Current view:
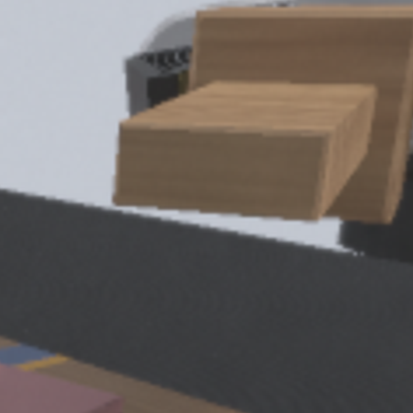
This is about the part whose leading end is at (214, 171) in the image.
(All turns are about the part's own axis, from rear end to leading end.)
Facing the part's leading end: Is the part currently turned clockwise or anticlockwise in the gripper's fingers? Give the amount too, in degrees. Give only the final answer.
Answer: 10° clockwise
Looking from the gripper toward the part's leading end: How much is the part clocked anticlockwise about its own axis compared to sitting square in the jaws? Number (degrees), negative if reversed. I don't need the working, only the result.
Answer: 10
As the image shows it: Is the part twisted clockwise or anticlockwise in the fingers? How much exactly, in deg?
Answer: 10° clockwise
